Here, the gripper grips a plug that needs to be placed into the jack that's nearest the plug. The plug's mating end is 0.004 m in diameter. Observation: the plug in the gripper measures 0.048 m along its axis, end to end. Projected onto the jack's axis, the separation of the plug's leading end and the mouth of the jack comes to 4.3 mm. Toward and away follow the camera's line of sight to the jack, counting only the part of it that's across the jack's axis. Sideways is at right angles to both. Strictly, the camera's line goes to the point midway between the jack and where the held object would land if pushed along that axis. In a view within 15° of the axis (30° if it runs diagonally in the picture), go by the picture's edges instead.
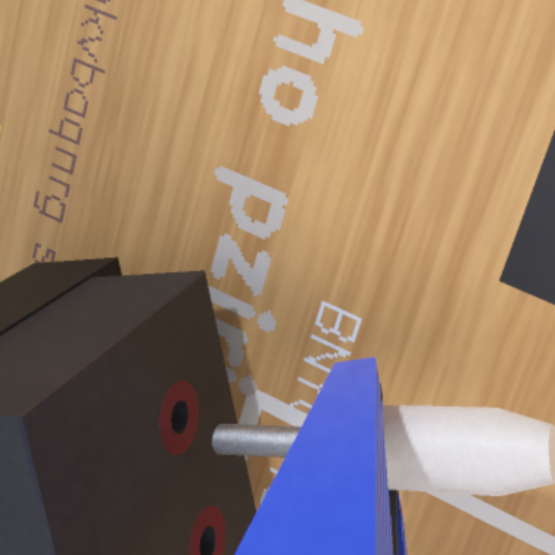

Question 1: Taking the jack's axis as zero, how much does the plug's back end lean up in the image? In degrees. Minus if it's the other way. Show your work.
Leading end at (216, 438)
30 mm back along its center line: (417, 447)
If it were straight, that would be at (418, 440)
The difference has a component of 6.9 px down in the image
At about 8.38 px/mm, that's 6.9 / 8.38 = 0.8 mm
Its back end leans asin(0.8 / 30) = 2° that way, so its leading end points up in the image
Final answer: -2
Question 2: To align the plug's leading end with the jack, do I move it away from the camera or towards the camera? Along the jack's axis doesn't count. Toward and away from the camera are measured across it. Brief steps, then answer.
Leading end at (216, 438), jack at (179, 417)
Gap along the axis ≈ 4.3 mm
Pushed straight in, it lands at (190, 438)
Its miss has a component of 12.6 px away from the camera
Scale that way ≈ 3.84 px/mm
Offset = 12.6 / 3.84 = 3.3 mm
Final answer: Towards
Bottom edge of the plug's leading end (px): (215, 449)
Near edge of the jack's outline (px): (170, 417)
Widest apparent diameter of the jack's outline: 34 px
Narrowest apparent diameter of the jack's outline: 17 px
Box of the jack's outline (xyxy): [170, 400, 188, 434]
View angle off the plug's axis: 59 degrees
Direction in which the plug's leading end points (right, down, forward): [-0.93, 0.11, 0.36]
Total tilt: 2 degrees
